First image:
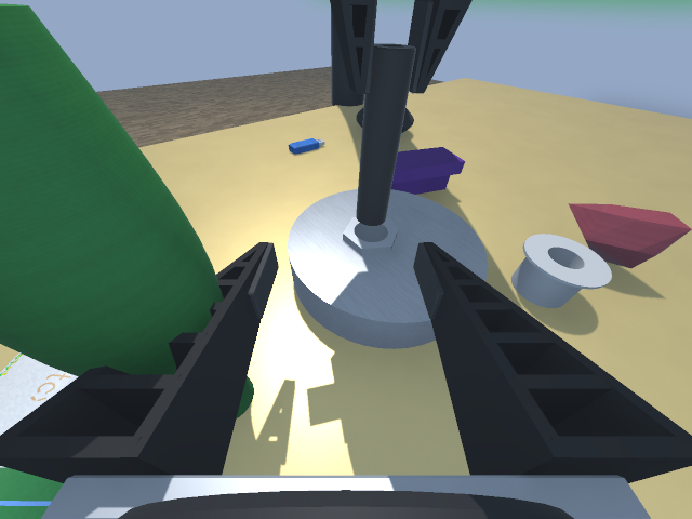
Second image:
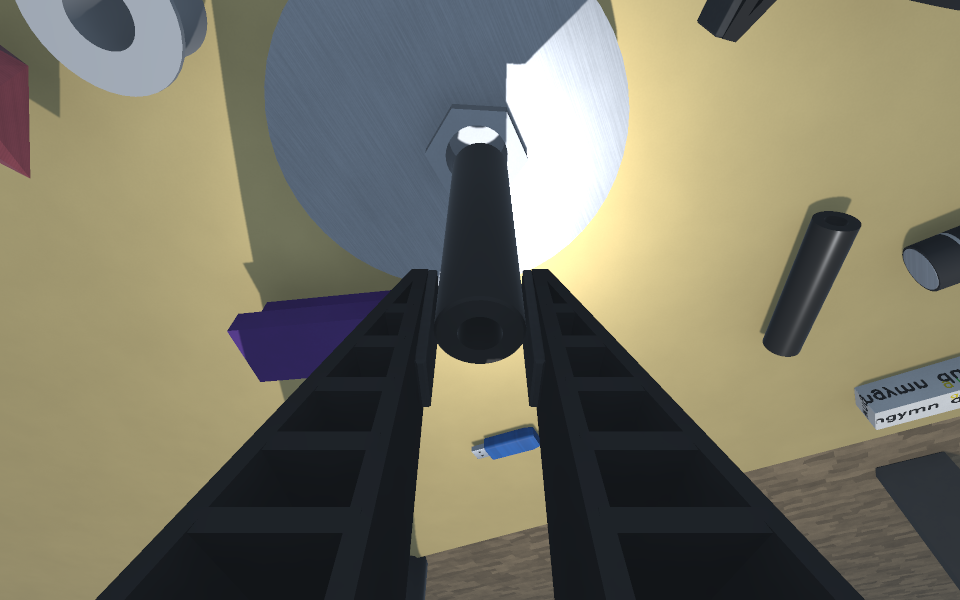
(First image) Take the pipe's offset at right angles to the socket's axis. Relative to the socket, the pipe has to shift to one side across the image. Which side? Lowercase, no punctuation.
right

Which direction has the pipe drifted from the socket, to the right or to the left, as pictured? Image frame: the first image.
It has drifted to the left.
